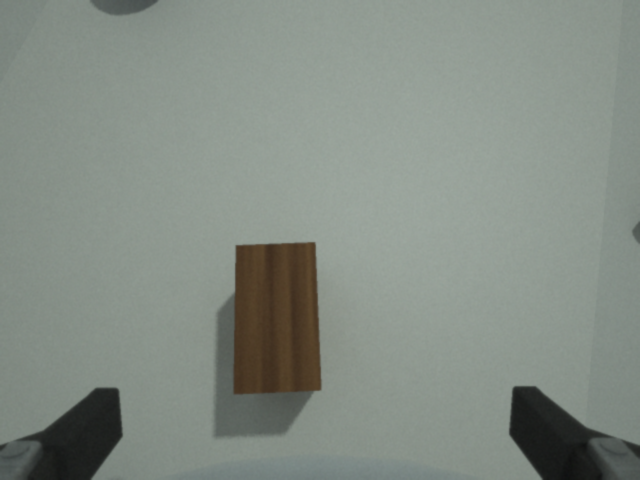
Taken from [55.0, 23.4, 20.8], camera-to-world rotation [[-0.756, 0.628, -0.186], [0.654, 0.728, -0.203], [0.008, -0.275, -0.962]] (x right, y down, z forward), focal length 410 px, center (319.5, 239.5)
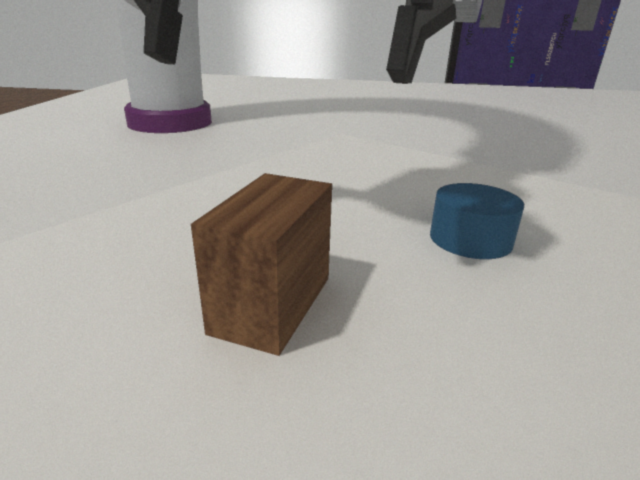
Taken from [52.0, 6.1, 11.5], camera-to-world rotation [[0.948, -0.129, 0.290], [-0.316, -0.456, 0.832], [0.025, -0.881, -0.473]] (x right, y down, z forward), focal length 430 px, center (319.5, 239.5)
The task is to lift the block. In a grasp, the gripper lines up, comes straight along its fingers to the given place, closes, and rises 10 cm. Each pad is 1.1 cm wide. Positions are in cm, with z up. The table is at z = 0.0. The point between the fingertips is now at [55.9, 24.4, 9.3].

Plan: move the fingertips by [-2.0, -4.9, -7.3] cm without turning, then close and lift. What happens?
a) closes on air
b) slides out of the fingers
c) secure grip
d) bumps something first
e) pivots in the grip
c
